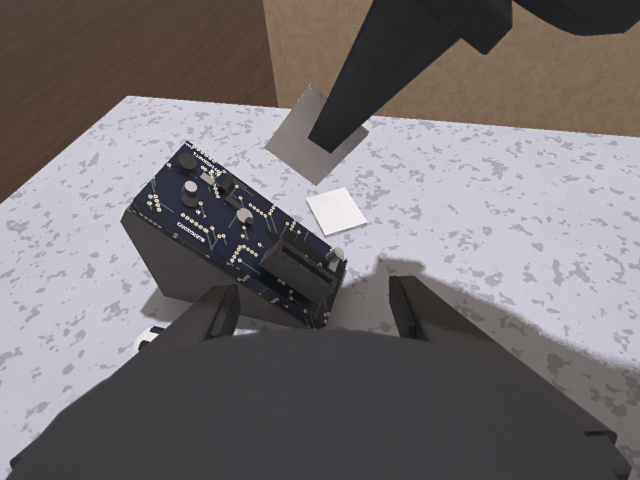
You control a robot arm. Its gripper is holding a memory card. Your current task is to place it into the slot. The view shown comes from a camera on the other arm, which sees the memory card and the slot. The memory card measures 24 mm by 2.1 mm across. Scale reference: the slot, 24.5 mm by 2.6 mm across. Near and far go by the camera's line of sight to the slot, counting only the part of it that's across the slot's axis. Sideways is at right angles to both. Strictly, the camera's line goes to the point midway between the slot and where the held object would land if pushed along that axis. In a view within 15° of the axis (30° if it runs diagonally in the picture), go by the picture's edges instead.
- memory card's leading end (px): [291, 165]
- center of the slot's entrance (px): [308, 265]
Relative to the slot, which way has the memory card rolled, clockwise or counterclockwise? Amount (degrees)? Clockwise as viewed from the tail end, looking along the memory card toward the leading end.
0°
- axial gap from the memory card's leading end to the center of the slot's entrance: 1.73 cm
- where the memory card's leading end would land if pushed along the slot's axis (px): [269, 189]
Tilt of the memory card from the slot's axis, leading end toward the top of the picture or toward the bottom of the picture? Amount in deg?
down, 1°
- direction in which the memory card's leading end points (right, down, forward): [-0.53, 0.42, 0.74]
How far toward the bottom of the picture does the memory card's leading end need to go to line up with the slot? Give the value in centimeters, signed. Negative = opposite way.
3.30
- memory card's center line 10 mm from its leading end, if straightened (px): [305, 150]
